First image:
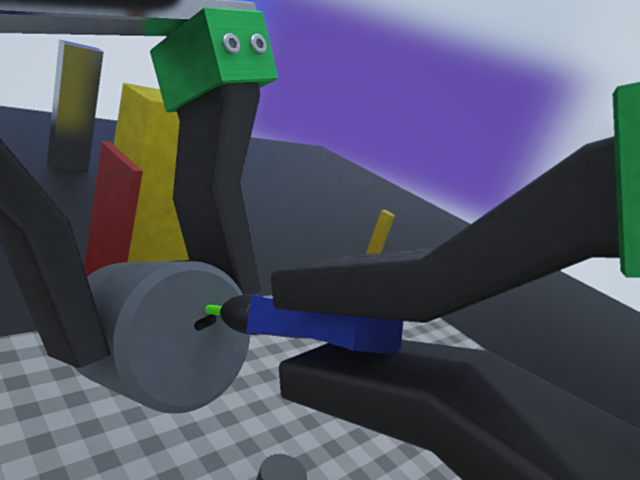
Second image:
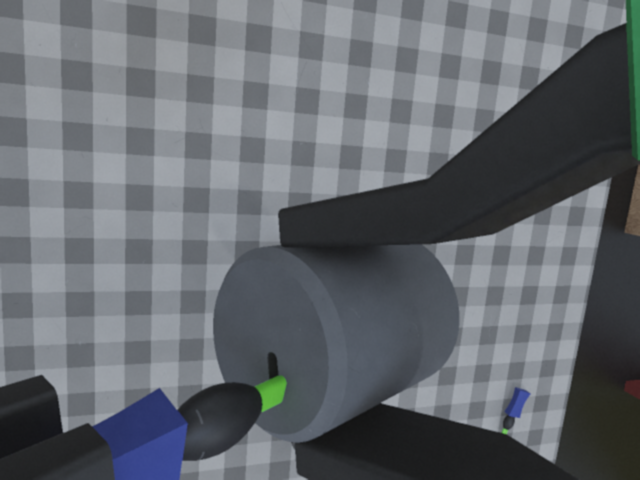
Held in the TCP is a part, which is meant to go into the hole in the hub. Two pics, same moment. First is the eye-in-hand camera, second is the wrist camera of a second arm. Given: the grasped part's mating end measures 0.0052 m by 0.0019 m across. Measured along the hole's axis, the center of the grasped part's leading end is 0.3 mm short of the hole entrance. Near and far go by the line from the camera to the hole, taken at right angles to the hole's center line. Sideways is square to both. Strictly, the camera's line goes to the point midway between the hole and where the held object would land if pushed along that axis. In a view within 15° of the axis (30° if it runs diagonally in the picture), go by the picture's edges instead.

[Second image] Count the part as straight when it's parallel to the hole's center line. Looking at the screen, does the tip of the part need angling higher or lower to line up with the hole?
Lower
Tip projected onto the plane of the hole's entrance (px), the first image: (213, 309)
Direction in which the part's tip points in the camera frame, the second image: [0.71, -0.15, 0.69]
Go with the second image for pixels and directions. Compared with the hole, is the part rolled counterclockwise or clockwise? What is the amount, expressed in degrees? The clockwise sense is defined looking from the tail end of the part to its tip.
Clockwise, 29°
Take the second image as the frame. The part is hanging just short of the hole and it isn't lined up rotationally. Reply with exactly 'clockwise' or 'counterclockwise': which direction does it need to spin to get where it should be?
counterclockwise
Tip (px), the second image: (280, 388)
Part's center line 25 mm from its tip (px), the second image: (125, 463)
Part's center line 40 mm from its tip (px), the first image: (361, 328)
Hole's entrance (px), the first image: (205, 322)
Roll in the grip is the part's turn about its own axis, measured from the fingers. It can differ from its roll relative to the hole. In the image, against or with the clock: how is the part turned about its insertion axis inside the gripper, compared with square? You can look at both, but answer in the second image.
with the clock
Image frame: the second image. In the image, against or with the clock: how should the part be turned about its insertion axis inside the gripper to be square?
against the clock
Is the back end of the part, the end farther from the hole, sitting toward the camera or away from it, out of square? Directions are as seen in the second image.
Away from it
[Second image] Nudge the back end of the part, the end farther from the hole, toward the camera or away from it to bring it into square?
Toward the camera
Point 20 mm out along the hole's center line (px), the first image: (260, 330)
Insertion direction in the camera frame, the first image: [-0.69, 0.04, 0.73]
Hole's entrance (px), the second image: (273, 369)
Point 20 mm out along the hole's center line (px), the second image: (158, 410)
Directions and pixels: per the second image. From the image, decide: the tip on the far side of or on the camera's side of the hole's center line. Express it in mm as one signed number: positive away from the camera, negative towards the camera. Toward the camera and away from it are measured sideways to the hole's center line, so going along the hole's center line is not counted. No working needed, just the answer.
-0.7
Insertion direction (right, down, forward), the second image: [0.68, -0.07, 0.73]
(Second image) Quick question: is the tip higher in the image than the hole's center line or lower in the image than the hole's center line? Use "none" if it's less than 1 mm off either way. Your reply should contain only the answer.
Lower
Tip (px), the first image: (214, 310)
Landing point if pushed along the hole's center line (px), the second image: (282, 388)
